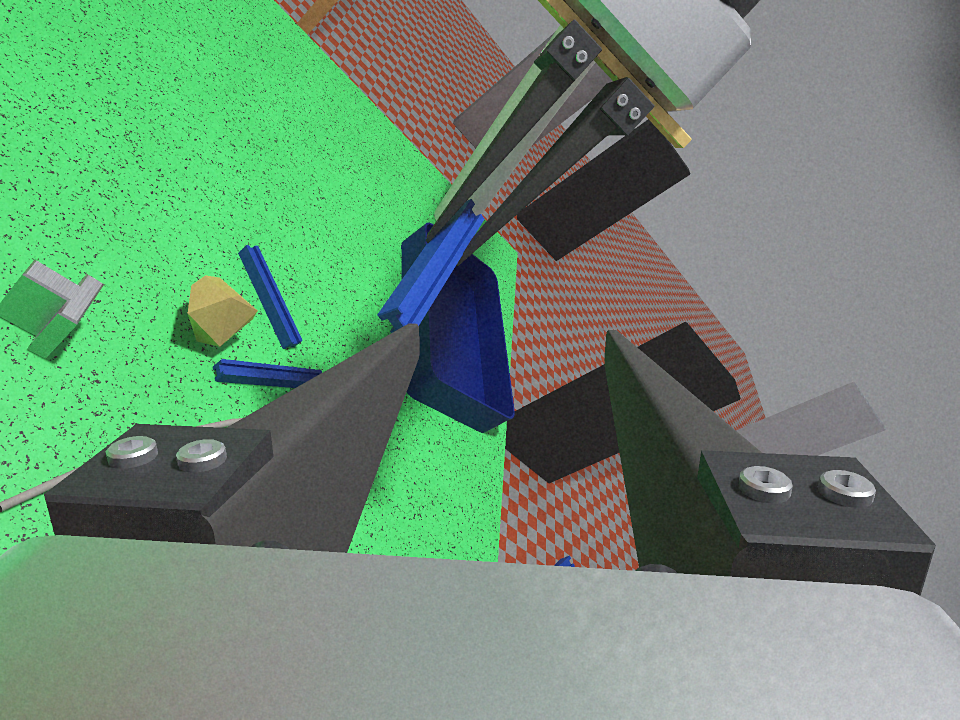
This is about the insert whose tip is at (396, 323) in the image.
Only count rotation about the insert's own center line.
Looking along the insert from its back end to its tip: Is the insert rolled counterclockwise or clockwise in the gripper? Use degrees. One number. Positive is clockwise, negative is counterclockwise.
-17.4
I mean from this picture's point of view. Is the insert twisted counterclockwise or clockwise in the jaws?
Clockwise
